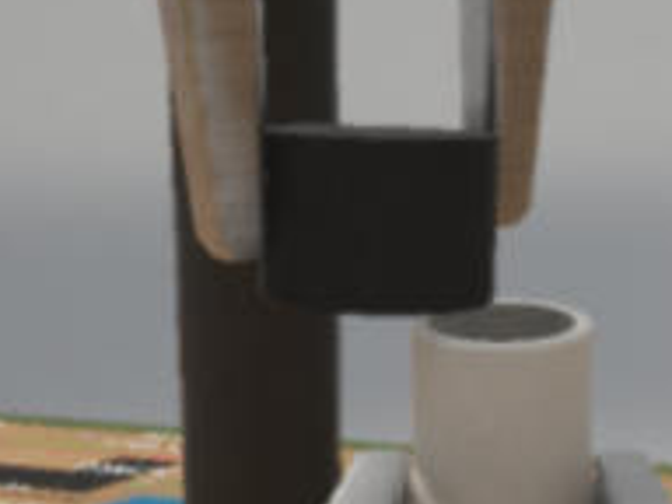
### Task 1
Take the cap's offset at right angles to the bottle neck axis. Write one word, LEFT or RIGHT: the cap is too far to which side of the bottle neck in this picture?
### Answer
LEFT
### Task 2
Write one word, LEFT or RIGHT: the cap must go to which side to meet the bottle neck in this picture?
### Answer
RIGHT
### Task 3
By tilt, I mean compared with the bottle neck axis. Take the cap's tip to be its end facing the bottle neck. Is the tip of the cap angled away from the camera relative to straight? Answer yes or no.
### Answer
no
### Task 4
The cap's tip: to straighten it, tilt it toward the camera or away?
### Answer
Away, by 5.6°.
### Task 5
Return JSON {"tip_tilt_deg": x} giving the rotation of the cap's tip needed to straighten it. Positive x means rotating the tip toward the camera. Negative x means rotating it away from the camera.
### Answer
{"tip_tilt_deg": -5.6}
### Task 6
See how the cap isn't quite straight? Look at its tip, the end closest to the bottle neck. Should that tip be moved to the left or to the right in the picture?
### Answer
Right
